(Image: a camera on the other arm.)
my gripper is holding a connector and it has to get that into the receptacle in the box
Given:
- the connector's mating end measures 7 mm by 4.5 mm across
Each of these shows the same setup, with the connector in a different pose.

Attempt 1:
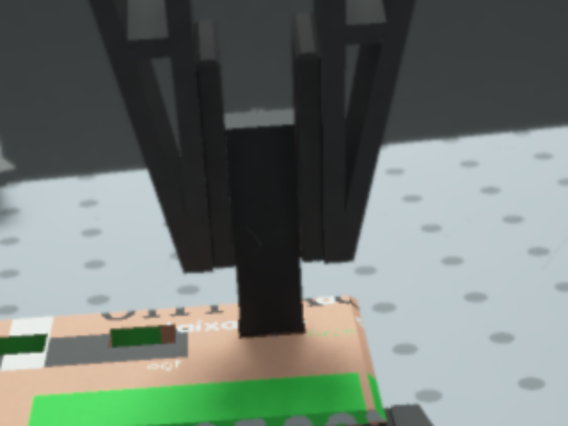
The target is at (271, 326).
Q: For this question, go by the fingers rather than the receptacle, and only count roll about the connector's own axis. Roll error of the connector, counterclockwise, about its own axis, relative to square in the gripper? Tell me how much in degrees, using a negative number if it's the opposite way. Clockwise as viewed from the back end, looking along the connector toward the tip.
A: 0
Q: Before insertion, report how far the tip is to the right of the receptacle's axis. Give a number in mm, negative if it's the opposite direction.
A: 0.0
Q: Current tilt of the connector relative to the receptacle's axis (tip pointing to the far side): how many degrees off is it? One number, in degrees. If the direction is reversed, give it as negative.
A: 0
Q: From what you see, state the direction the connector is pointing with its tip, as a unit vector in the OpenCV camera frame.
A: [0.06, 0.88, 0.46]

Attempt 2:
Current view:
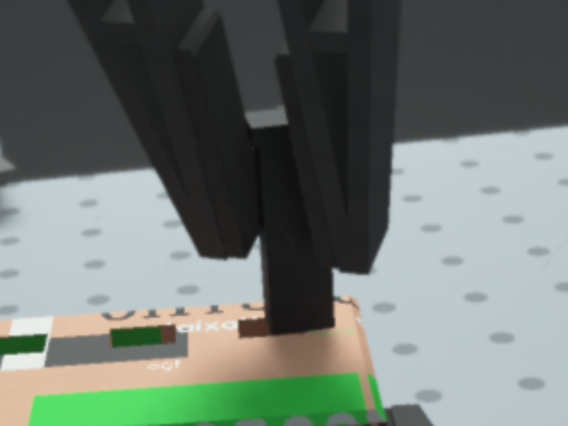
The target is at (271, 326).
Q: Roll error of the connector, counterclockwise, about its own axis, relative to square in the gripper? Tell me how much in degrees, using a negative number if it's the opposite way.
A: 32
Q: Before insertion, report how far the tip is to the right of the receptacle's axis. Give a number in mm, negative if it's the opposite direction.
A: 3.1
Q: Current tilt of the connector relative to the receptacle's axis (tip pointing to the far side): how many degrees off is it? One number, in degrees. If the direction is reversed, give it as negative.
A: 1
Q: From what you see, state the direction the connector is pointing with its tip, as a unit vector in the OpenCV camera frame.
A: [0.06, 0.88, 0.47]

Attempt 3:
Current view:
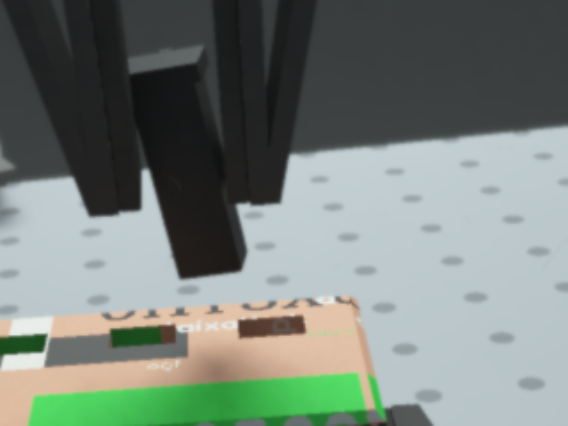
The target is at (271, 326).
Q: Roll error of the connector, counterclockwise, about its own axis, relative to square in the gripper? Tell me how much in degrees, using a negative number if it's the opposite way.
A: -10
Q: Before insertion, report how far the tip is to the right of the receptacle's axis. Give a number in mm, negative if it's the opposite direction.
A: -5.8
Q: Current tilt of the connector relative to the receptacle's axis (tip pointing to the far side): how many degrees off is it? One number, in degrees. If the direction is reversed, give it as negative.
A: 3
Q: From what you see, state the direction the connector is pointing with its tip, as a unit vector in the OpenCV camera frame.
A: [0.22, 0.84, 0.50]

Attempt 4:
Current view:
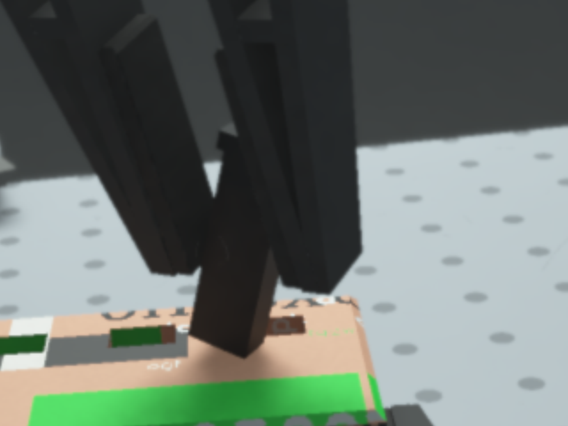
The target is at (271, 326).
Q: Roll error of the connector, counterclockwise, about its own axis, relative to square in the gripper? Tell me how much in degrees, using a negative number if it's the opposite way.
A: 7
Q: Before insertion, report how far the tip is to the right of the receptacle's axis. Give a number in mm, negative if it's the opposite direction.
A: -5.1
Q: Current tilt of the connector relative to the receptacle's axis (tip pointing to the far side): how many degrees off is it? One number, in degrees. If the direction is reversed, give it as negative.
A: 4
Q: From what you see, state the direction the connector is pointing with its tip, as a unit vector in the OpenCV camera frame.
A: [-0.19, 0.84, 0.50]

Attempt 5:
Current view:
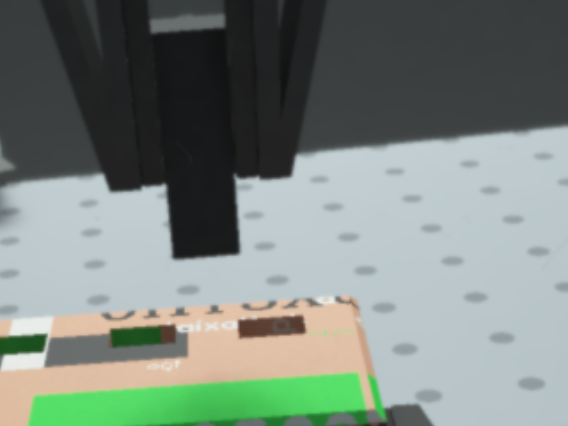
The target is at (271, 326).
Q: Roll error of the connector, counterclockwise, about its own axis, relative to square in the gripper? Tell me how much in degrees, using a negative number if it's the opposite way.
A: 0
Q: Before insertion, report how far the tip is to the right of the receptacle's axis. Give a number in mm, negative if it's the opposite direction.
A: -6.4
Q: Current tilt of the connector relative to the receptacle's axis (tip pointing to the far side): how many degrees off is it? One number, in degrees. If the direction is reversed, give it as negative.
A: 0
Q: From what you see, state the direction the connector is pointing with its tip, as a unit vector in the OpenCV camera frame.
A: [0.06, 0.88, 0.46]

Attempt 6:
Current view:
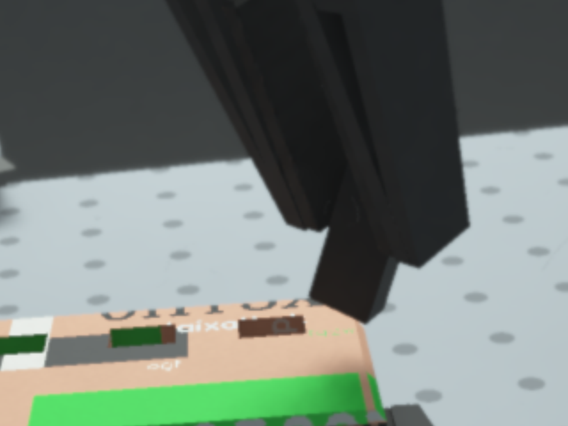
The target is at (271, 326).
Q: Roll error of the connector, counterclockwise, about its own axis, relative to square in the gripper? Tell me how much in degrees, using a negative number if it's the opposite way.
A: 25
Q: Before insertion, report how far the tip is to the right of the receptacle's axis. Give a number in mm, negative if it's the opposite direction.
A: 8.0
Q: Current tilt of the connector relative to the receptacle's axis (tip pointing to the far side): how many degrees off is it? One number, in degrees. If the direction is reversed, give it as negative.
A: 4
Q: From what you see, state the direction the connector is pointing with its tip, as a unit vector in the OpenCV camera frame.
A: [-0.24, 0.83, 0.51]

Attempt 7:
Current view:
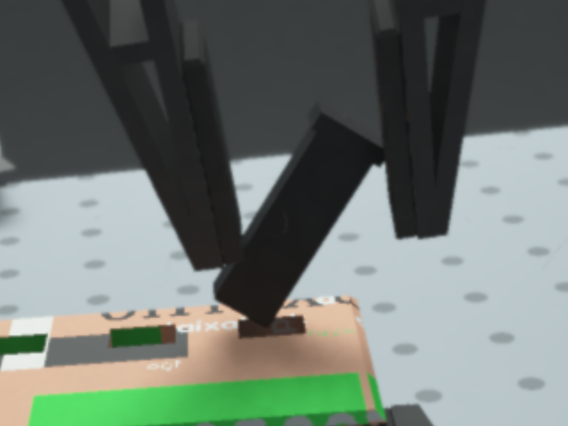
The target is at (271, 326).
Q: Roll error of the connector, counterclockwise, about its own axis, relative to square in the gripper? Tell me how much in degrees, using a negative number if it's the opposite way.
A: 4
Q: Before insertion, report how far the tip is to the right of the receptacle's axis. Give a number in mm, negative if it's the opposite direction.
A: -3.4
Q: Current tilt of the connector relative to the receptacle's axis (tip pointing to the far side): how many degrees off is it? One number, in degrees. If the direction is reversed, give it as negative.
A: -4
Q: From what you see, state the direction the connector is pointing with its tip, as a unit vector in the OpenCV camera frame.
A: [-0.51, 0.79, 0.33]

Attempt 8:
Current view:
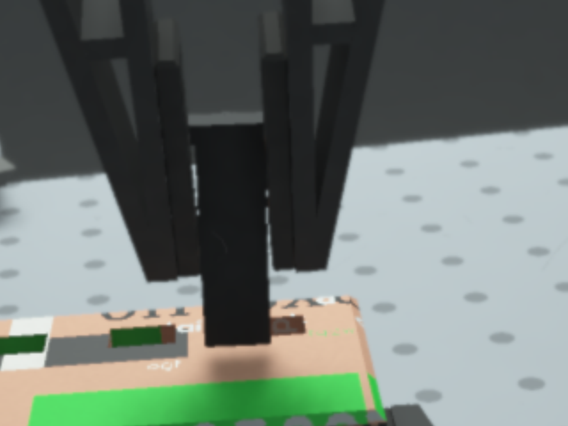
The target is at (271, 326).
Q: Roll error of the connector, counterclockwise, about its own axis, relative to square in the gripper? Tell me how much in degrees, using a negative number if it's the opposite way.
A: 0
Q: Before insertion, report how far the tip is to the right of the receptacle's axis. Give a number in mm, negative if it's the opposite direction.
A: -3.8
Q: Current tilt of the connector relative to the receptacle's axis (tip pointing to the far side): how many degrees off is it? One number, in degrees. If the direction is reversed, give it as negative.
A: -5
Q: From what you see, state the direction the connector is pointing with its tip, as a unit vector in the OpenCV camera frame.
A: [0.03, 0.93, 0.38]
